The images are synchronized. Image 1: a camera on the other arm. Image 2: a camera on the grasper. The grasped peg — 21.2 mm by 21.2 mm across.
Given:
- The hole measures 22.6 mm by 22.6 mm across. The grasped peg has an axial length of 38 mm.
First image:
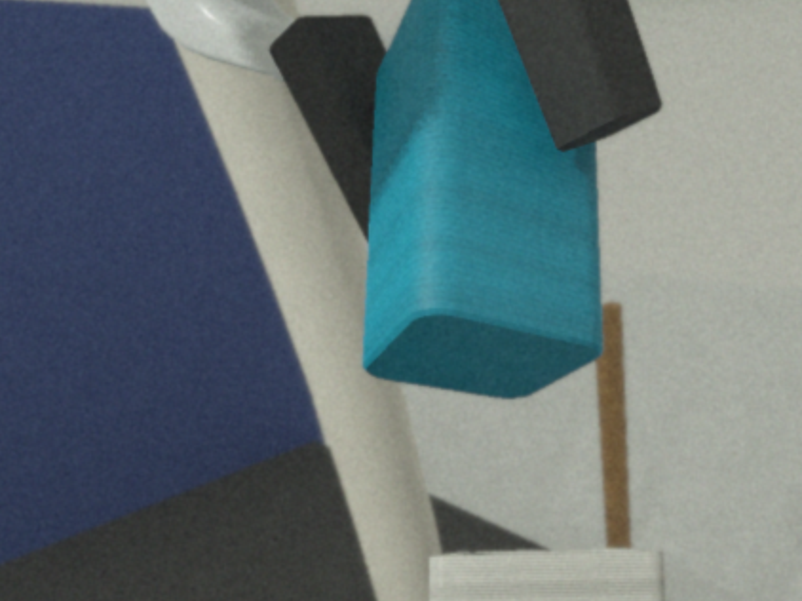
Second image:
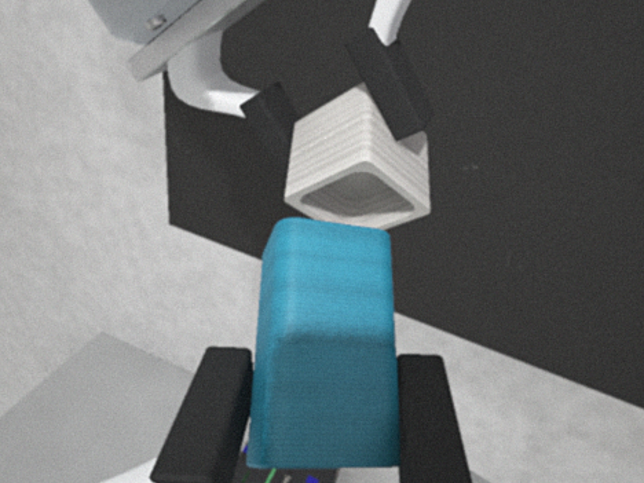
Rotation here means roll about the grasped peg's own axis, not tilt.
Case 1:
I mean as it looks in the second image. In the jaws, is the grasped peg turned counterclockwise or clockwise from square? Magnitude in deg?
18° clockwise
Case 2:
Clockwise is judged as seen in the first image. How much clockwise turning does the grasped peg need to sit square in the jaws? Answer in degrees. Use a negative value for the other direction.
18
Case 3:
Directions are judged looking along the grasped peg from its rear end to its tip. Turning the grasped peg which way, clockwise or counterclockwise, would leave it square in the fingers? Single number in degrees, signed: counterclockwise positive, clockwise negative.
18
